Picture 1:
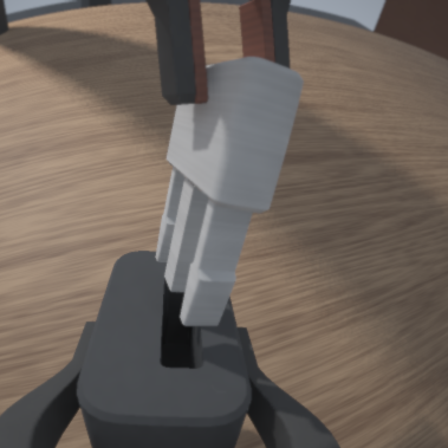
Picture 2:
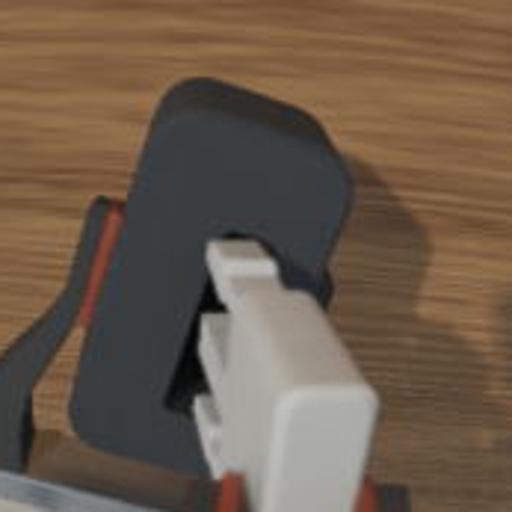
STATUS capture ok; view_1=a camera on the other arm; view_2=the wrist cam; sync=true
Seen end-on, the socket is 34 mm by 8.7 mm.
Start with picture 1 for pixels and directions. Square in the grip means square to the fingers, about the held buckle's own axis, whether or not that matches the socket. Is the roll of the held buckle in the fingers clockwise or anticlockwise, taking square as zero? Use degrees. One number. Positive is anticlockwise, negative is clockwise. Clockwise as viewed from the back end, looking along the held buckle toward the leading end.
-6.2
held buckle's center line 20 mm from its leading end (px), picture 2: [252, 400]
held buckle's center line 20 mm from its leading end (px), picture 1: [202, 202]
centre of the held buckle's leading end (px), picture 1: [182, 286]
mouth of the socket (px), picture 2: [216, 331]
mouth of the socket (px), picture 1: [181, 314]
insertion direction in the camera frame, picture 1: [-0.05, 0.85, 0.53]
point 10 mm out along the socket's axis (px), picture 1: [183, 277]
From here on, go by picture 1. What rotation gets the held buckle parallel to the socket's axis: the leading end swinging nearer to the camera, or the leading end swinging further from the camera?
further
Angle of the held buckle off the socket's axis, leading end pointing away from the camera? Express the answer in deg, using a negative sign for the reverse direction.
-2.8
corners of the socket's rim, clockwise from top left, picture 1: [164, 276], [196, 277], [204, 368], [159, 367]
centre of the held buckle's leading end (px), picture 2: [224, 331]
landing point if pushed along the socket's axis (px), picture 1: [181, 306]
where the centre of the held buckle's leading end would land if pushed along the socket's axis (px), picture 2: [223, 314]
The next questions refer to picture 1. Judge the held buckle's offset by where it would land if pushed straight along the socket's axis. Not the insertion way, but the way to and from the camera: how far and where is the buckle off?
3.2 mm too far from the camera
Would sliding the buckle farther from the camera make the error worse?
Yes
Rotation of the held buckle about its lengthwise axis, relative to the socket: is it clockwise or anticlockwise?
anticlockwise
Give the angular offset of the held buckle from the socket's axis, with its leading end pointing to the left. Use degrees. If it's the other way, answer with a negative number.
+8.2
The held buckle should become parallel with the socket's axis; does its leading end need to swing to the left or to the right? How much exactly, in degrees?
8.2° right
